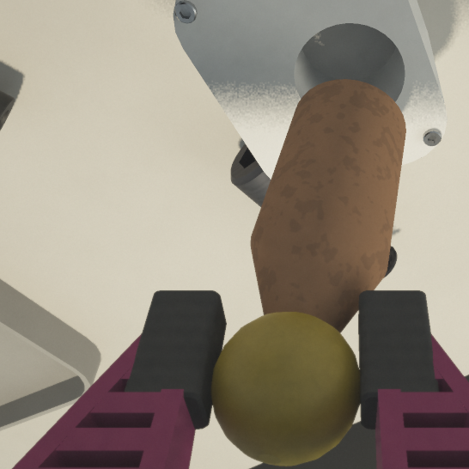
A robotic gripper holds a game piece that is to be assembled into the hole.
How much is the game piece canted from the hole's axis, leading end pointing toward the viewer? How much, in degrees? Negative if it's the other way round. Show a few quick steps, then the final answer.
If it were straight, the game piece would be seen about 33° from end-on
It's seen about 38° from end-on
Its back end leans 38 - 33 = 5° away from the viewer, so its leading end points toward the viewer
Answer: 5
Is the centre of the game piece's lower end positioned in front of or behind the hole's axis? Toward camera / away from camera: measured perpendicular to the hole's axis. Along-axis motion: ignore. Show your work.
Leading end at [349, 127], hole at [349, 77]
Gap along the axis ≈ 12.0 mm
Pushed straight in, it lands at [349, 99]
Its miss has a component of 21.7 px away from the viewer
Scale that way ≈ 3.86 px/mm
Offset = 21.7 / 3.86 = 5.6 mm
Answer: Behind
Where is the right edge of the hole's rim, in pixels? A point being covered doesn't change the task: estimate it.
[404, 75]
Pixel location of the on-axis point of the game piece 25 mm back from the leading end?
[330, 206]
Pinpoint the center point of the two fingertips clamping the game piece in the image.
[291, 308]
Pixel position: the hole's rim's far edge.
[350, 124]
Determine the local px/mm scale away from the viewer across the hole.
4.0
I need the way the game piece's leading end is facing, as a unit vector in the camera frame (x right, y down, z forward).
[0.16, -0.74, 0.65]
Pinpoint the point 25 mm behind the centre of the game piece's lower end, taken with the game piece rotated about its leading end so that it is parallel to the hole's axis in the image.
[351, 200]
